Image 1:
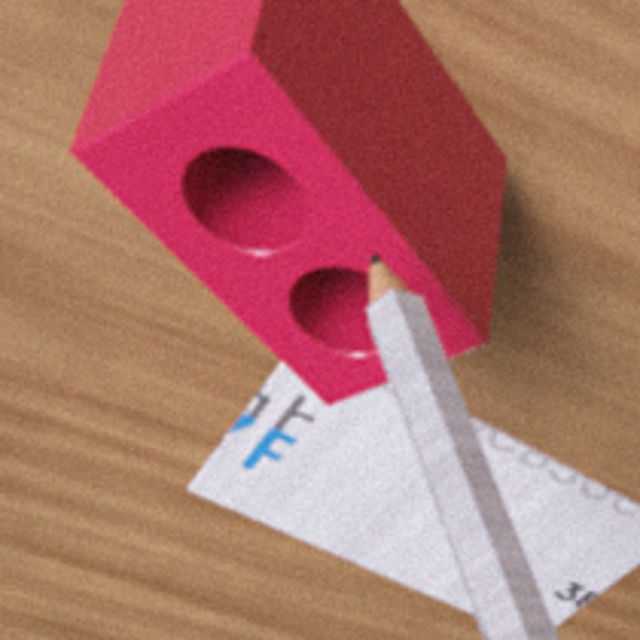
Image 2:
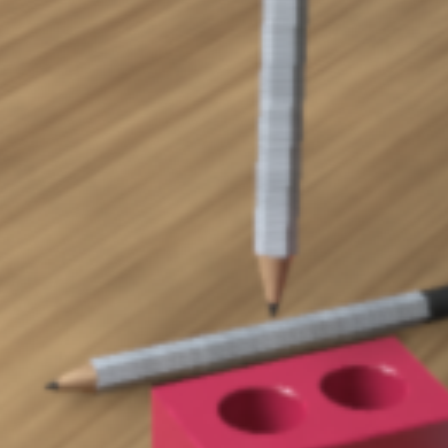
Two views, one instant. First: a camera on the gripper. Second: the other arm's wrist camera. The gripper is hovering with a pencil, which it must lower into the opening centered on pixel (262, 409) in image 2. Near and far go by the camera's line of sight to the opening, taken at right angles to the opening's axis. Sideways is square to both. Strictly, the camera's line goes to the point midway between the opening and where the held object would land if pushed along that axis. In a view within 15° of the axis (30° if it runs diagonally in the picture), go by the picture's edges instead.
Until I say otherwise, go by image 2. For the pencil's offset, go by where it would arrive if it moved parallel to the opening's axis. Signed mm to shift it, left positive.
1 mm

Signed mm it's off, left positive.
-1 mm

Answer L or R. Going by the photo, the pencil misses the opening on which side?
R

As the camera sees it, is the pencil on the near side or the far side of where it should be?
the far side

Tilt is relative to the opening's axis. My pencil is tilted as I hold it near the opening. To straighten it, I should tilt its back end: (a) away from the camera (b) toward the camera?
b

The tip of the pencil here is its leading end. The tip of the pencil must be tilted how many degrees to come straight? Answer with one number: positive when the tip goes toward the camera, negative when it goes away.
-20.9°
